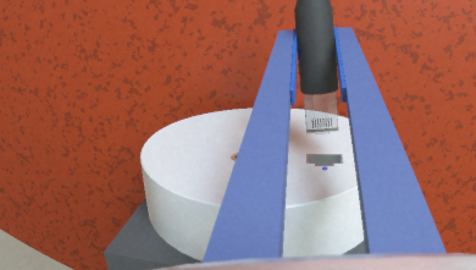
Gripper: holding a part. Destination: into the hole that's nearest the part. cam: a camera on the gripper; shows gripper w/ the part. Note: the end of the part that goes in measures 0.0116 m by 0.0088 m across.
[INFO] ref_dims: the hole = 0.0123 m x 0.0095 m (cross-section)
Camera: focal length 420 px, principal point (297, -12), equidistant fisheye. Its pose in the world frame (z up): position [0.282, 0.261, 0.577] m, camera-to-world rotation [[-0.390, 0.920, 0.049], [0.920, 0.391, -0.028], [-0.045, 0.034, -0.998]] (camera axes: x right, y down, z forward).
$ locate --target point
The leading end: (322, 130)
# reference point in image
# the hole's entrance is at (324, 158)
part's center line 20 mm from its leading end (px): (318, 78)
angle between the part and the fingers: 114°
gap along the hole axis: 10.6 mm
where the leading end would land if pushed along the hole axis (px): (322, 156)
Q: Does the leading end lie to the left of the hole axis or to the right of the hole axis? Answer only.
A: left
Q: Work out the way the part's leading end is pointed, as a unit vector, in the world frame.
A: [0.88, 0.46, 0.12]
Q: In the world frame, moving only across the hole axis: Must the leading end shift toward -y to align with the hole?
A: no
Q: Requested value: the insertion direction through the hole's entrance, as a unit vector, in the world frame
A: [0.92, 0.40, 0.00]
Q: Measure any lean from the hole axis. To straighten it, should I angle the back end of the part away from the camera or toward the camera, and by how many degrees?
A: Toward the camera, 7 degrees
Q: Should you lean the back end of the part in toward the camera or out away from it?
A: toward
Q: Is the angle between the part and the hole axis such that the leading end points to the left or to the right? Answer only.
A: right
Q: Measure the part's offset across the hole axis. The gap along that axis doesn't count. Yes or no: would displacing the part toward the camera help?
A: Yes
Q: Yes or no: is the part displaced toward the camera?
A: No
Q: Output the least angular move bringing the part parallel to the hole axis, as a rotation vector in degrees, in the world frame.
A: [-3, 6, -4]
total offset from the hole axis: 2.5 mm
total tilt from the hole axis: 8°
